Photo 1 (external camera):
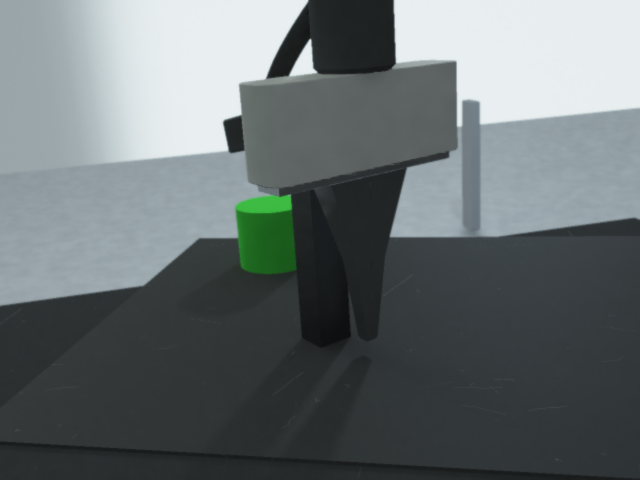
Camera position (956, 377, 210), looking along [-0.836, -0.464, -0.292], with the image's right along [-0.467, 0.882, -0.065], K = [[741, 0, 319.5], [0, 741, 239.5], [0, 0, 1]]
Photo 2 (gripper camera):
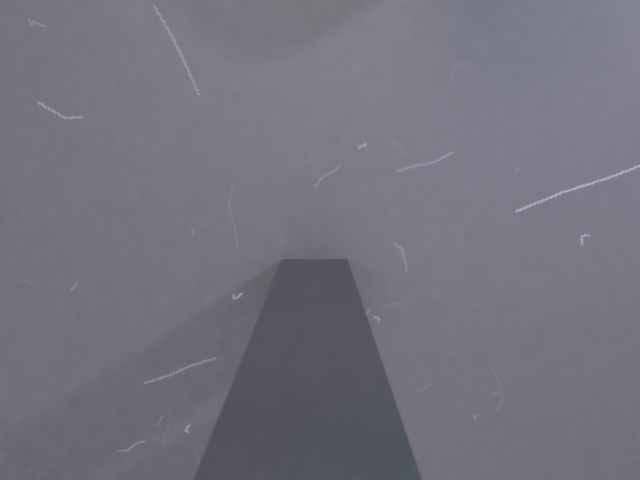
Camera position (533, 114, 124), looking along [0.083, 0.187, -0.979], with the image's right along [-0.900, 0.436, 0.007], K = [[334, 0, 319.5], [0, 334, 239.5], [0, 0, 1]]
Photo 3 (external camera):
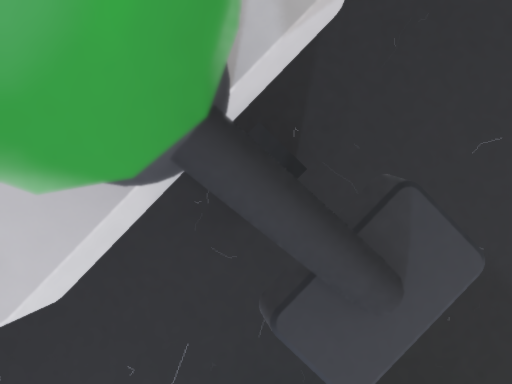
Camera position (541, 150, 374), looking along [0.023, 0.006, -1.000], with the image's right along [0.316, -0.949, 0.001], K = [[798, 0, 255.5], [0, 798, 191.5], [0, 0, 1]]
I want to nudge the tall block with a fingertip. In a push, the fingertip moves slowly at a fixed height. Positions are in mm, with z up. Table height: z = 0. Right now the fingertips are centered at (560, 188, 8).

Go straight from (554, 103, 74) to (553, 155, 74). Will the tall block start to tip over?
Yes
